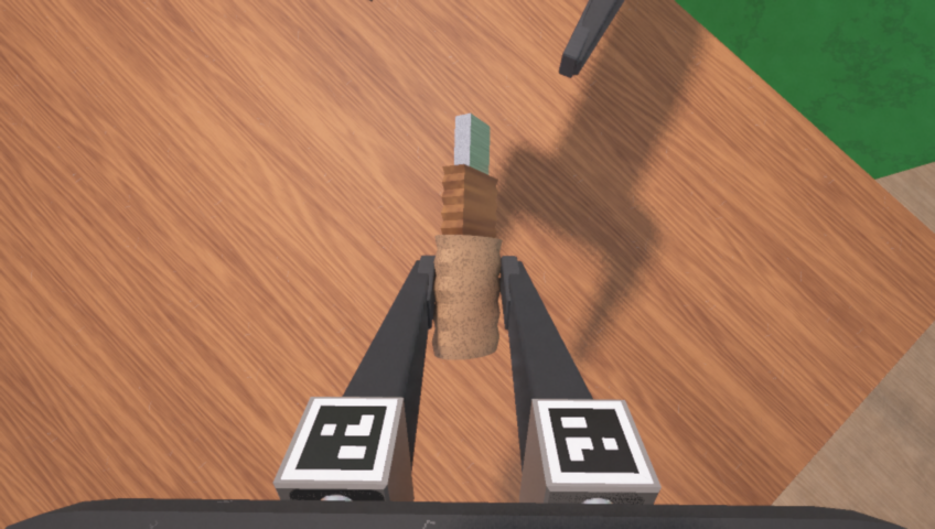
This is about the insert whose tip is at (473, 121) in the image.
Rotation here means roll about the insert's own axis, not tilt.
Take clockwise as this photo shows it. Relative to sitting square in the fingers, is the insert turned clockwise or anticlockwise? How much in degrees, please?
31 degrees anticlockwise

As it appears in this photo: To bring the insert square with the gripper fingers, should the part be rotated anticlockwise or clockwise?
Clockwise

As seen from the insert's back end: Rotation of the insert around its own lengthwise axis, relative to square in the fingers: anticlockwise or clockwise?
Anticlockwise
